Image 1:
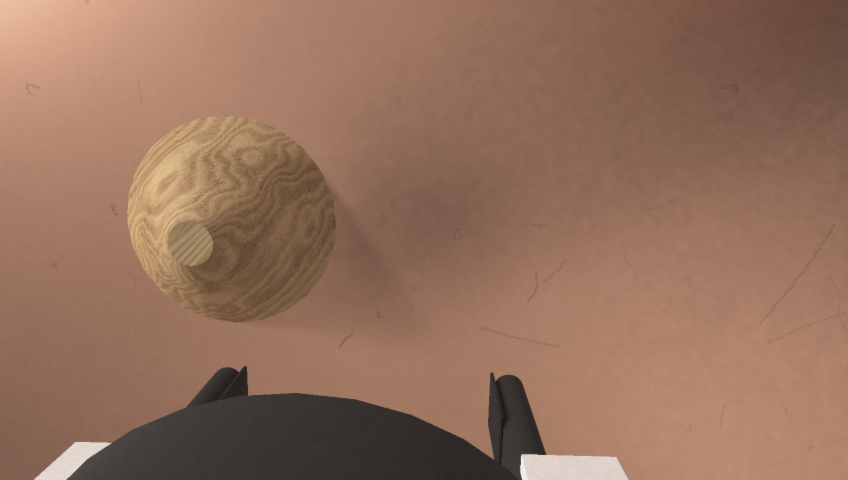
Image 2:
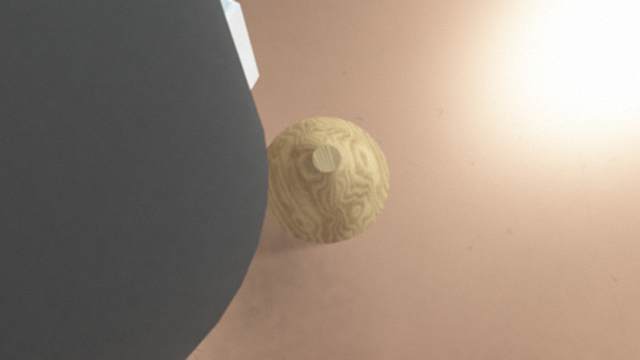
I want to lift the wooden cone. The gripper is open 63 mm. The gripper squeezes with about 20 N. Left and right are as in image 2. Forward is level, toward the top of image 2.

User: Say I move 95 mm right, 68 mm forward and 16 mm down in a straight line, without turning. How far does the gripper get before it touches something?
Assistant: All the way
